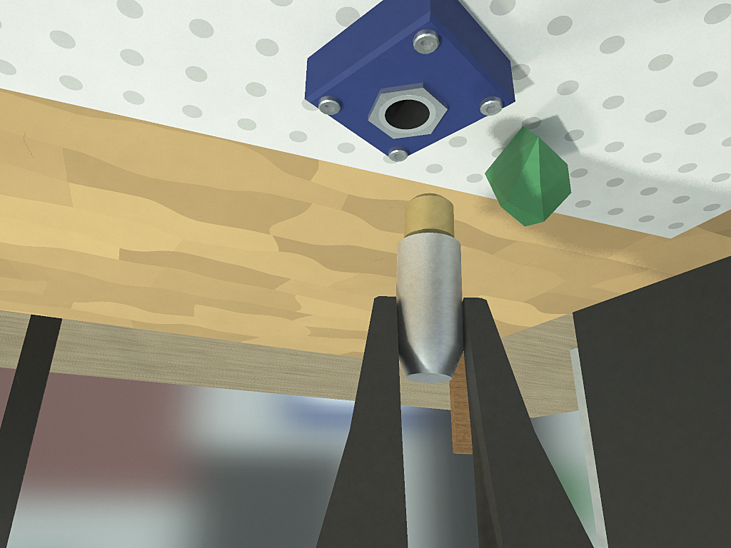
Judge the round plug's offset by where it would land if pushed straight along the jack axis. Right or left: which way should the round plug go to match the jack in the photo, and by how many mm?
Left, 5.4 mm
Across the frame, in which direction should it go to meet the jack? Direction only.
left
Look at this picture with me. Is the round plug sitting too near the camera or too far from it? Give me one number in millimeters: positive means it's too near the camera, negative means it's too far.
+3.7 mm
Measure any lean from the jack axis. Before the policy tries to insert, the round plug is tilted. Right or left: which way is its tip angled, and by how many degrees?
Right, 2 degrees
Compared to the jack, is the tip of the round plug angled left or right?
Right.
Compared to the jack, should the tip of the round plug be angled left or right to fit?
Left.
